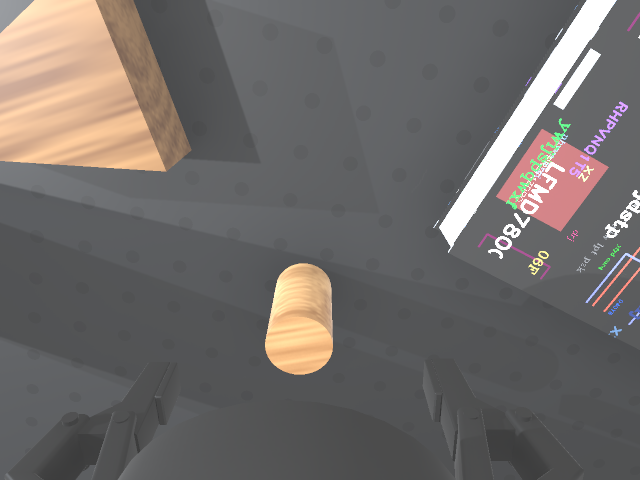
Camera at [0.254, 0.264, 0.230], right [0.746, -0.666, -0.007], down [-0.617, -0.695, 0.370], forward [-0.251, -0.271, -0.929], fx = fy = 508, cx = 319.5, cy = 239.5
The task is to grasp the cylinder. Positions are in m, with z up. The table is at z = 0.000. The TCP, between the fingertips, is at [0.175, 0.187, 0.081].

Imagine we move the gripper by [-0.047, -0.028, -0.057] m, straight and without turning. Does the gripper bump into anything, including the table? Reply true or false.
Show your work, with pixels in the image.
Path of the gripper's tip: [301, 374] to [274, 391]
Height above the table: 0.081 m to 0.024 m
Nothing is in the way.
Answer: false
